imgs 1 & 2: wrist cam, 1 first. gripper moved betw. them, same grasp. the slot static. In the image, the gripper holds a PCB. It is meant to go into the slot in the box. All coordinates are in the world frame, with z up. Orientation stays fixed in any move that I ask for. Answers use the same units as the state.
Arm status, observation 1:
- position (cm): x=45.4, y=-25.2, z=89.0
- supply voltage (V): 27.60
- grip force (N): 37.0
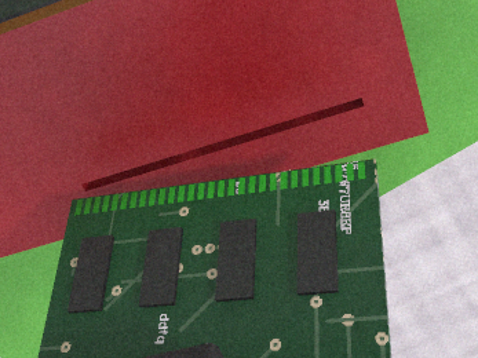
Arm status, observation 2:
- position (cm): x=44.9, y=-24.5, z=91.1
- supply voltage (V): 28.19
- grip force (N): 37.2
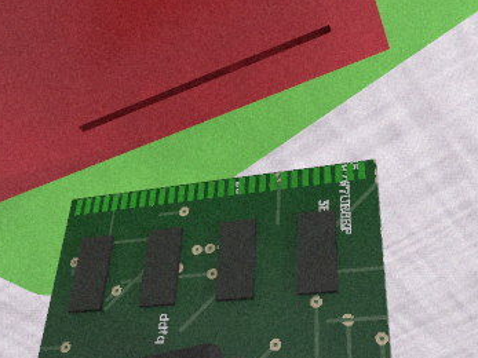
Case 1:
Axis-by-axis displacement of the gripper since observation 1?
x=-0.5, y=0.7, z=2.1
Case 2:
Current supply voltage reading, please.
28.19 V
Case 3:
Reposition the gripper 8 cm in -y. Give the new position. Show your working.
Now at x=44.9, y=-24.5, z=91.1
Move by x=0.0, y=-8.0, z=0.0
x: 44.9 + 0.0 = 44.9
y: -24.5 - 8.0 = -32.5
z: 91.1 + 0.0 = 91.1
Answer: x=44.9, y=-32.5, z=91.1
